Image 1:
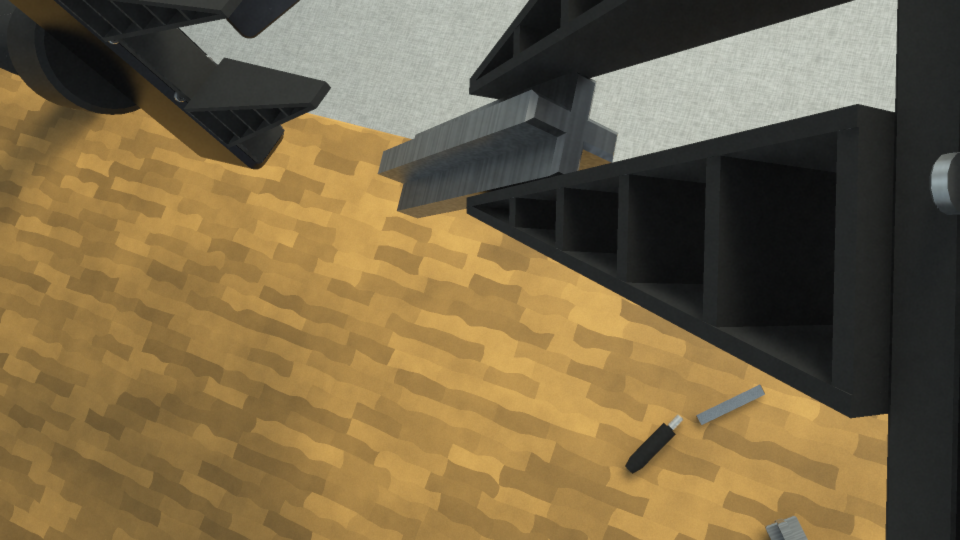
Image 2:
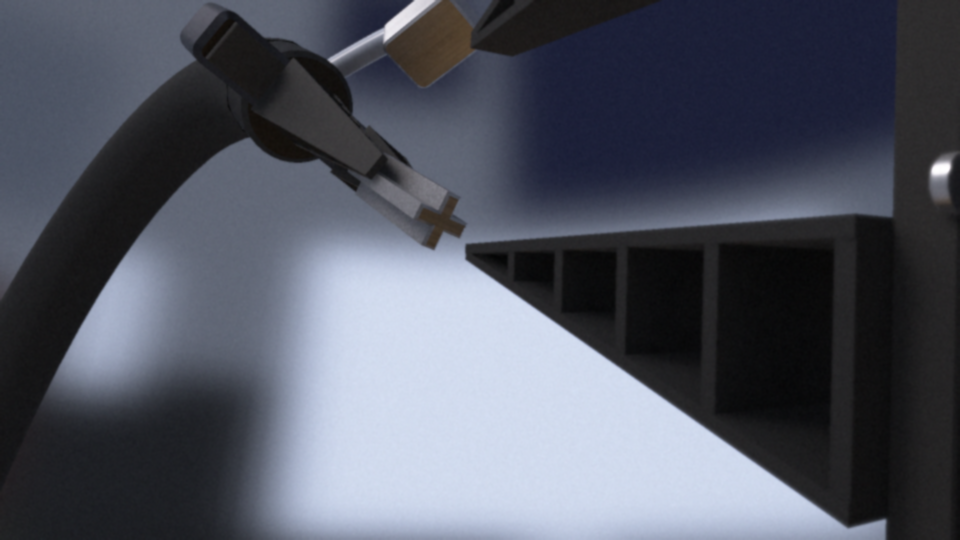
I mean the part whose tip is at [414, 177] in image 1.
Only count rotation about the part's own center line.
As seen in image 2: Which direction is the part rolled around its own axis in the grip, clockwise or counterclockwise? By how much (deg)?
counterclockwise, 14°
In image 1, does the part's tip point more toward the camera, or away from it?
away
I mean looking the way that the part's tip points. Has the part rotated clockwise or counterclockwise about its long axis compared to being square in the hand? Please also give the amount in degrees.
clockwise, 14°
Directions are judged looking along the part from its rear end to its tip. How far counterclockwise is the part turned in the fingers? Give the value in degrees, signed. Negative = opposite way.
-14
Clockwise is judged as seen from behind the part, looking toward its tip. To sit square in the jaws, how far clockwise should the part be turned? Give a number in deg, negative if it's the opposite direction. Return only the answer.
-14
